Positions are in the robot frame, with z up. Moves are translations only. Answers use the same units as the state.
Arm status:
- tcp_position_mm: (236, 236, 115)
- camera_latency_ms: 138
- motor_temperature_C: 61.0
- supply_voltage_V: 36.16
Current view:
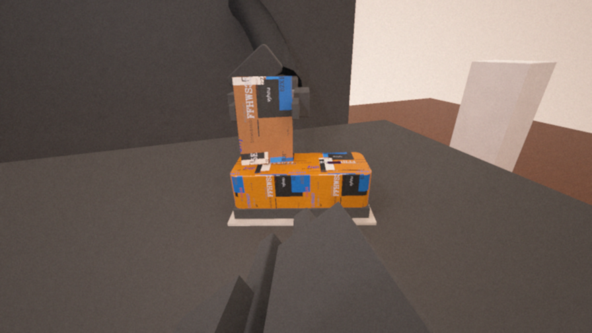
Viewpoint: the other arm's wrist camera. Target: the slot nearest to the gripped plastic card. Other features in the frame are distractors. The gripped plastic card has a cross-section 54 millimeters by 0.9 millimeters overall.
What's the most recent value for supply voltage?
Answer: 36.16 V

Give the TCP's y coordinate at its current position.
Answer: 236
